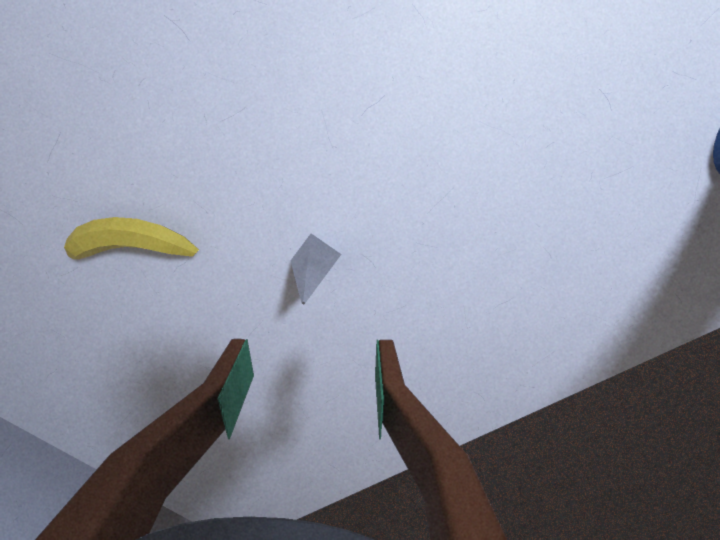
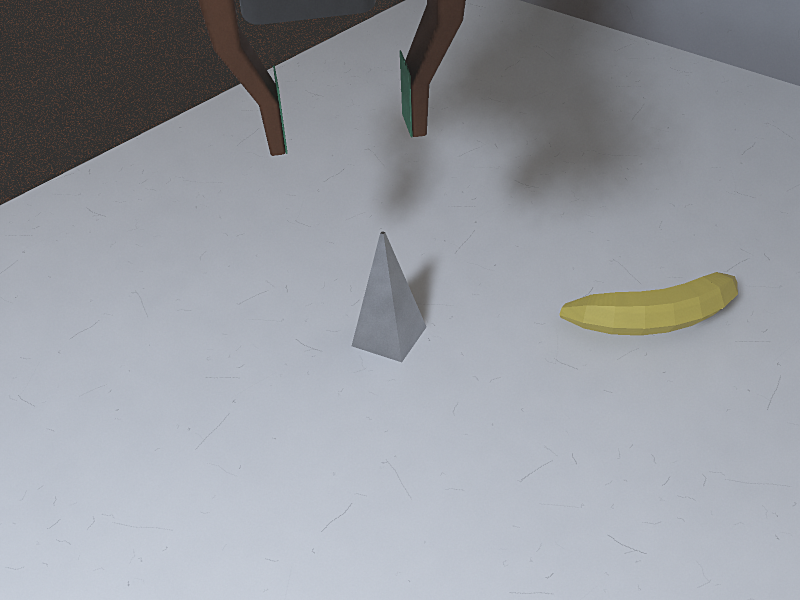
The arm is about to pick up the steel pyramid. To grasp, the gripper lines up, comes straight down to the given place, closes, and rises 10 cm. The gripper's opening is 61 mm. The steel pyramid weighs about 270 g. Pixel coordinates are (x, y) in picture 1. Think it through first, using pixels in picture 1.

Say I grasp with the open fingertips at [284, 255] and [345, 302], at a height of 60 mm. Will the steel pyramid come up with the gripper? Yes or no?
Way in: clear.
The fingers overlap it by 20 mm from their tips.
Width at the pads: 10 mm
Once gripped, the pads press on it about 10° from head-on.
Weight: about 270 g
Center of mass: [313, 267], 3 mm horizontally from the middle of where it's gripped
The pads can hold that.
Answer: Yes
